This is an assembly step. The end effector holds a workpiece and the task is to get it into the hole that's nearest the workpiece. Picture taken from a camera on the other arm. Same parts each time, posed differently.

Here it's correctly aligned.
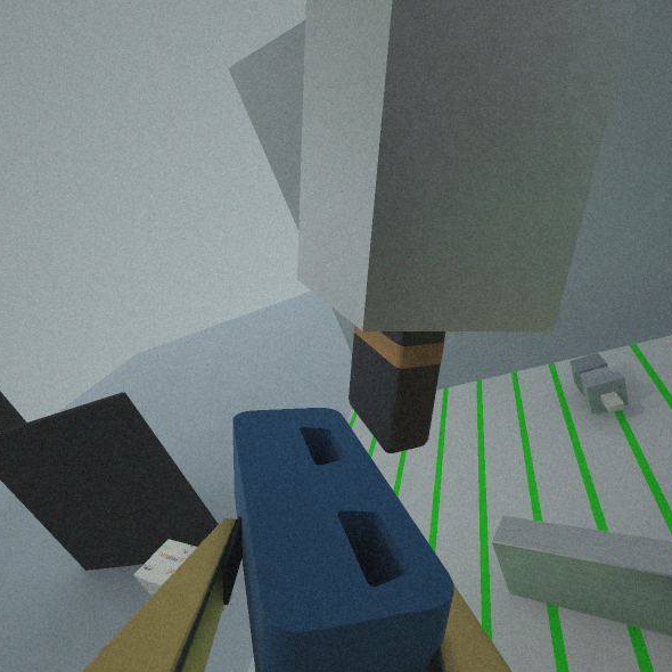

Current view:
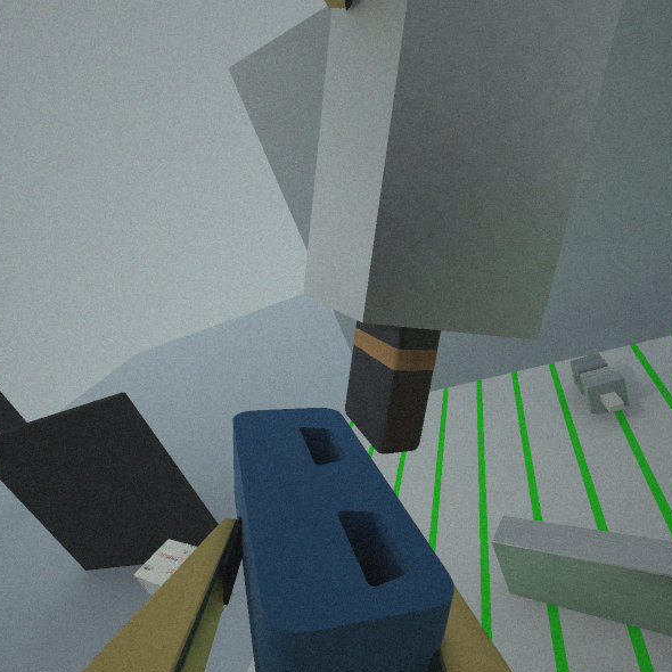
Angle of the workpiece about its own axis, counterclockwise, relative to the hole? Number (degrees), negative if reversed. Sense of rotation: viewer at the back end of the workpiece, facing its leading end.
-1
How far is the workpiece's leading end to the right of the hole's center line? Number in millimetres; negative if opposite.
-1
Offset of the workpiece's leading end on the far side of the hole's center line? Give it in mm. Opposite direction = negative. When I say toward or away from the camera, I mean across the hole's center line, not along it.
2
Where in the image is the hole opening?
(372, 542)

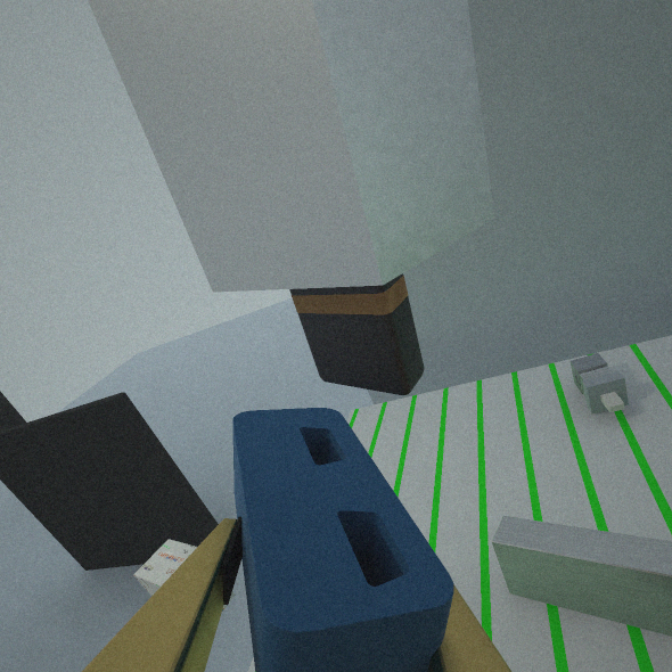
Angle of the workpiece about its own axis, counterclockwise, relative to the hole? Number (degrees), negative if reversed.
29
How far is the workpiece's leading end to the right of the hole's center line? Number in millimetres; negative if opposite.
-3
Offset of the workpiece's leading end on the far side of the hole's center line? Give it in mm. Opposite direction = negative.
5
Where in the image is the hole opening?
(372, 542)
